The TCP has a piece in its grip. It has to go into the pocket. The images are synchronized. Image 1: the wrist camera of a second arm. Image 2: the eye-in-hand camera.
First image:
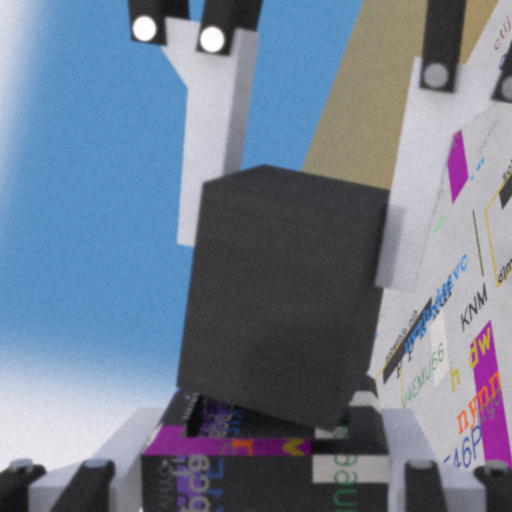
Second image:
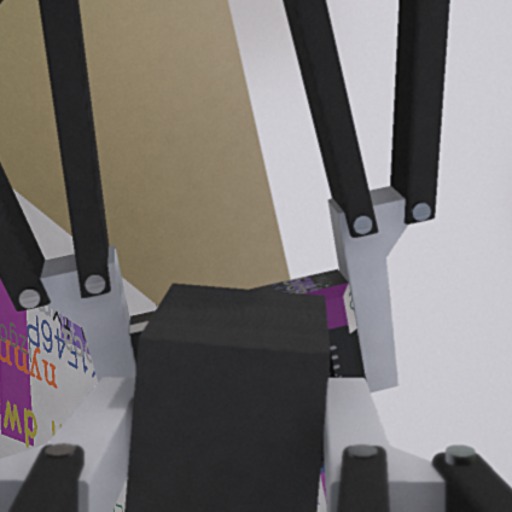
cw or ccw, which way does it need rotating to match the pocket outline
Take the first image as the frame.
ccw
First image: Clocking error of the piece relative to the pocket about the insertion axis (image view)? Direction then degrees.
CW 15 deg
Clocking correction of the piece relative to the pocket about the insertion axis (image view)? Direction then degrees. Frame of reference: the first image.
CCW 15 deg
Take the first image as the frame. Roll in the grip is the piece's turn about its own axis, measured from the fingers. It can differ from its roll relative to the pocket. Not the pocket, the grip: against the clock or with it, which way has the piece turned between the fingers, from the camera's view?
with
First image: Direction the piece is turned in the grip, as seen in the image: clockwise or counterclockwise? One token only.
clockwise
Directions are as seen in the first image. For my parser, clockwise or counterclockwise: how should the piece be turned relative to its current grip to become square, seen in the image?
counterclockwise
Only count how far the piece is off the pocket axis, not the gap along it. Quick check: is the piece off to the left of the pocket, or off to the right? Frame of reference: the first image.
It's off to the right.
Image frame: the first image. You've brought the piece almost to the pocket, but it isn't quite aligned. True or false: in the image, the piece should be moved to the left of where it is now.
True
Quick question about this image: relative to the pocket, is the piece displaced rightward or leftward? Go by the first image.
It's displaced rightward.
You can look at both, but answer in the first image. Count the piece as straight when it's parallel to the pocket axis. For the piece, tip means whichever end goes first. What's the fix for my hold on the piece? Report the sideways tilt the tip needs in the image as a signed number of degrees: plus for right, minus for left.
9°
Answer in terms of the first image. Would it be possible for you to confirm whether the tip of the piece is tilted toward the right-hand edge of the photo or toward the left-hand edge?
It is tilted toward the left-hand edge.
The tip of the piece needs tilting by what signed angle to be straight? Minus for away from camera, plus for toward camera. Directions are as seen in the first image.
+5°
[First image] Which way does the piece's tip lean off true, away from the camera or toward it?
Away
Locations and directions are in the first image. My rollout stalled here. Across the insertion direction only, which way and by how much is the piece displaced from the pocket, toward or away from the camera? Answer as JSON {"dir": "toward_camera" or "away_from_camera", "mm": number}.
{"dir": "toward_camera", "mm": 14.3}
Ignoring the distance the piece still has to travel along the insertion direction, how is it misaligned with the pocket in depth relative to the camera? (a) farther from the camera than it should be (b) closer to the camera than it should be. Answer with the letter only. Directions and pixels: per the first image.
b
